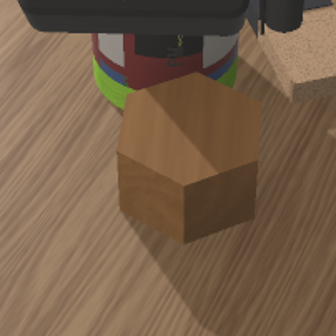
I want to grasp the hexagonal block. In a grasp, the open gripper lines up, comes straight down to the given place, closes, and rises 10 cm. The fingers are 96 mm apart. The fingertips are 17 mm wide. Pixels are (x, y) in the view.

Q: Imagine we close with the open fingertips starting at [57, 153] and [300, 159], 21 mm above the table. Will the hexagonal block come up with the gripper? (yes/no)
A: yes
